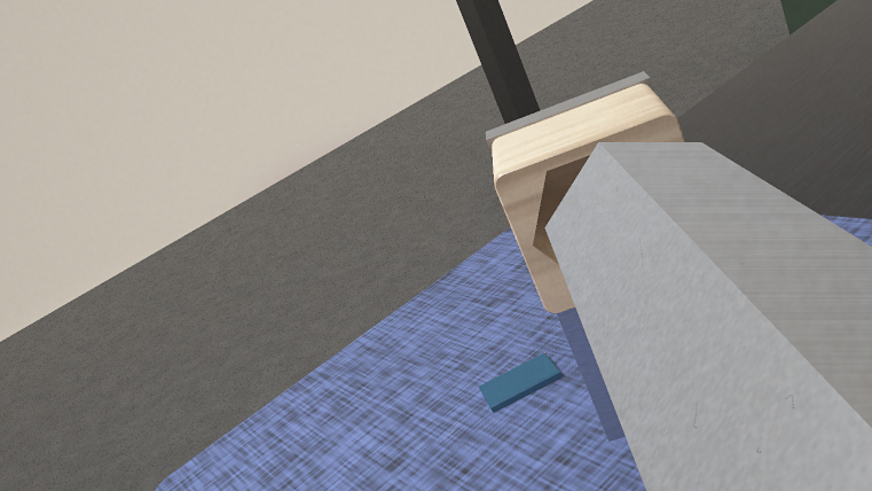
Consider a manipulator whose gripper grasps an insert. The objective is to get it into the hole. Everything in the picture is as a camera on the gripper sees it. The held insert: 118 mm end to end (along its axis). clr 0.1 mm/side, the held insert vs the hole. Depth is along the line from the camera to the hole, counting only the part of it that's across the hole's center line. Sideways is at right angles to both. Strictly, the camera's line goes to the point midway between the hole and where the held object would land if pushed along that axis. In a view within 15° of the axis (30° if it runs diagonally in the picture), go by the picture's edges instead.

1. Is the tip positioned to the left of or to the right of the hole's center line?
Right
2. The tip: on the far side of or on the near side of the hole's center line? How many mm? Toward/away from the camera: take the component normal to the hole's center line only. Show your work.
Tip at (644, 226), hole at (608, 218)
Gap along the axis ≈ 39.5 mm
Pushed straight in, it lands at (613, 166)
Its miss has a component of 46.0 px to the near side
Scale that way ≈ 3.63 px/mm
Offset = 46.0 / 3.63 = 12.7 mm
Answer: Near side, 12.7 mm
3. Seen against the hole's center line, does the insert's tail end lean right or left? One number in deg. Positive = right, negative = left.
+4
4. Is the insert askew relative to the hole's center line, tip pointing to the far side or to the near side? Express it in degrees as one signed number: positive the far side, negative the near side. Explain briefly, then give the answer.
Tip at (644, 226)
50 mm back along its center line: (720, 321)
If it were straight, that would be at (708, 355)
The difference has a component of 26.3 px to the near side
At about 5.79 px/mm, that's 26.3 / 5.79 = 4.5 mm
Its tail end leans asin(4.5 / 50) = 5° that way, so its tip points to the far side
Answer: +5
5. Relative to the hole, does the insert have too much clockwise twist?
Yes.
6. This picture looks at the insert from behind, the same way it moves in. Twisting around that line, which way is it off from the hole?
Clockwise.
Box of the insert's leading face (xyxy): [554, 145, 734, 304]
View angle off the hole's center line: 24°
